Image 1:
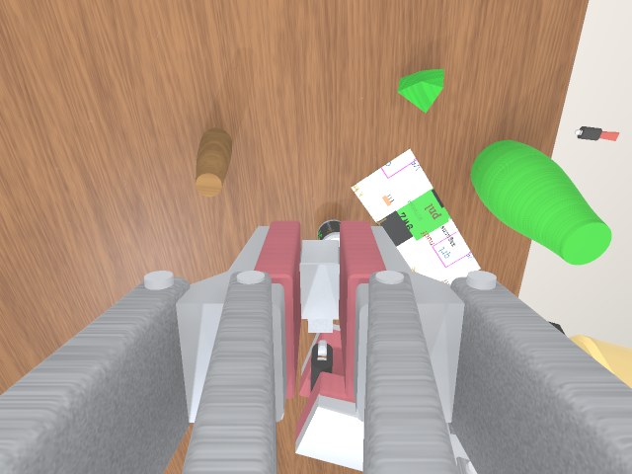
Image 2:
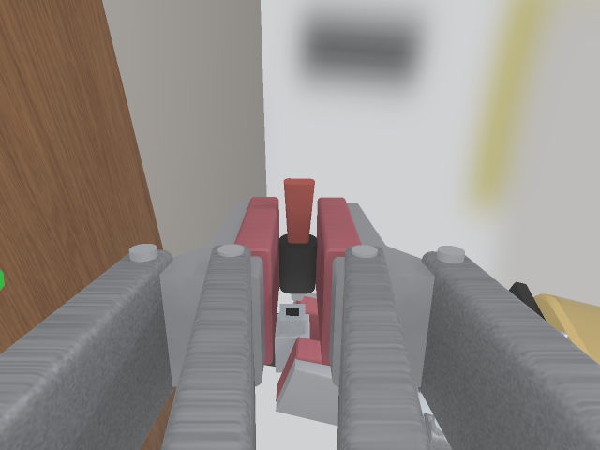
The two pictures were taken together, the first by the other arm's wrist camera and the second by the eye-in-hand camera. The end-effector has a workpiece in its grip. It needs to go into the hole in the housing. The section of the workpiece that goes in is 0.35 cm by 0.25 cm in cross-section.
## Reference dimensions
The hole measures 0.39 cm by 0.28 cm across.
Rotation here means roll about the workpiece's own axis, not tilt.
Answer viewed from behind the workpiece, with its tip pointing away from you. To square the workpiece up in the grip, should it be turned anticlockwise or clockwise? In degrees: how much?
0°

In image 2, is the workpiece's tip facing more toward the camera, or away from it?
away
